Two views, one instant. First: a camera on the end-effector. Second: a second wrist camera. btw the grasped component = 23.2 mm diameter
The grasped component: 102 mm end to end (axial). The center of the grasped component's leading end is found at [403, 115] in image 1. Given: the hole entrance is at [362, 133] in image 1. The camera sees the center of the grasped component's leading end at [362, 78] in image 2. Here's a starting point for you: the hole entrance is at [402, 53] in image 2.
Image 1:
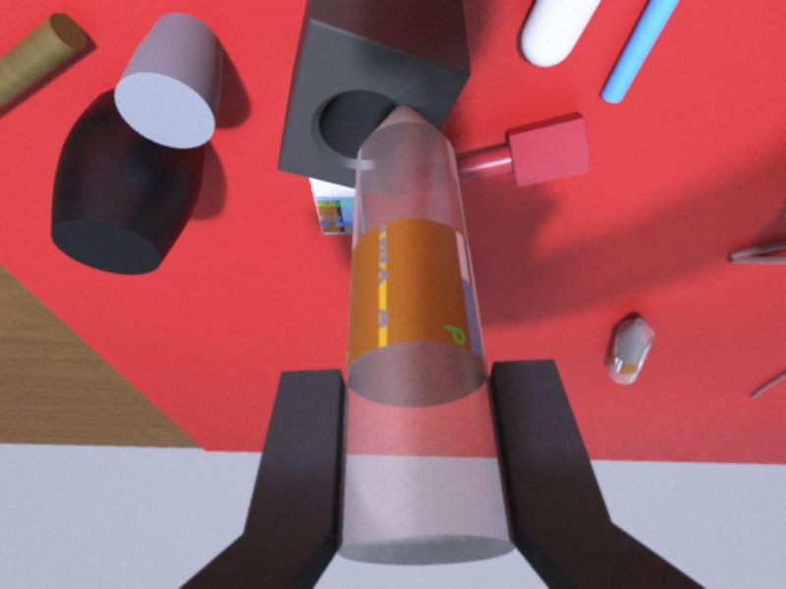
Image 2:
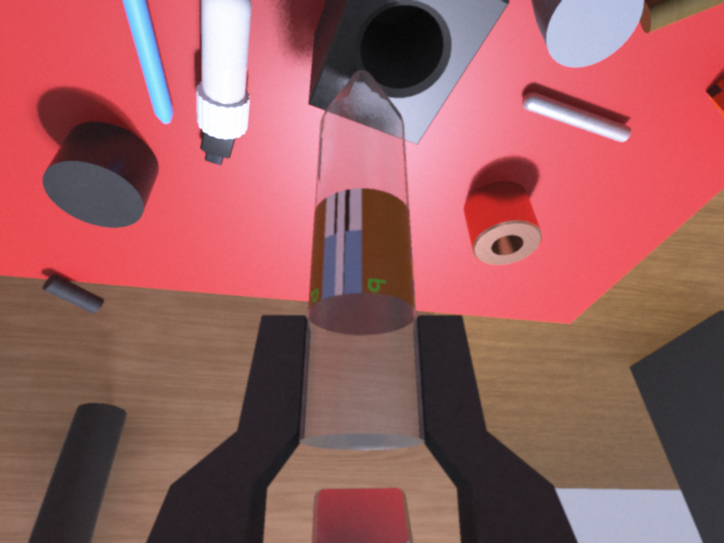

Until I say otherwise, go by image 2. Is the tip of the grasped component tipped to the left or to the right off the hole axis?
Right

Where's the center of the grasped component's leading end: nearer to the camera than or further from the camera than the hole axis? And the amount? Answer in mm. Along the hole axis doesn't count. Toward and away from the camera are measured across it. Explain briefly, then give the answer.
Image 2: tip at [362, 78], hole at [402, 53]
Image 1: tip at [403, 115], hole at [362, 133]
Let g be the gap along the axis, d the offset away from image 2's camera, and s the offset to the right in image 2
s ≈ -12.4 mm
In image 2 it looks 4.1 mm out along the axis: 0.46 g + 0.88 d + 0.09 s = 4.1
In image 1 it looks -5.1 mm out along the axis: 0.67 g - 0.71 d + 0.21 s = -5.1
Solving: g = 1.6 mm, d = 5.1 mm
So: 5.1 mm further

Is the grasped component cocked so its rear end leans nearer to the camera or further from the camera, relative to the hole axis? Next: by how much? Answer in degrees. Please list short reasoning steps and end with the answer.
If it were straight, the grasped component would be seen about 29° from end-on
It's seen about 38° from end-on
Its rear end leans 38 - 29 = 9° further from the camera, so its tip points nearer to the camera
So: 9 degrees further

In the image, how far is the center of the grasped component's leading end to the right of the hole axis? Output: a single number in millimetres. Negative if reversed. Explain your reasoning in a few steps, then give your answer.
Tip at [362, 78], hole at [402, 53]
Gap along the axis ≈ 1.5 mm
Pushed straight in, it lands at [361, 76]
Its miss has a component of 42.5 px to the left
Scale that way ≈ 3.42 px/mm
Offset = 42.5 / 3.42 = 12.4 mm
So: -12.4
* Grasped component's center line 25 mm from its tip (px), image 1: [406, 177]
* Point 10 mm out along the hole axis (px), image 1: [361, 160]
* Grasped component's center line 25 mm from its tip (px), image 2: [362, 140]
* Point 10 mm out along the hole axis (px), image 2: [405, 71]
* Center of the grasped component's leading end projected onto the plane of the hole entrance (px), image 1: [403, 111]

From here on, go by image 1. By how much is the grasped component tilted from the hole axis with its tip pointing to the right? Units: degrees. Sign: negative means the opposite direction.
-1

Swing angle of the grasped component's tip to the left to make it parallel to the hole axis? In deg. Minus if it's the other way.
-1
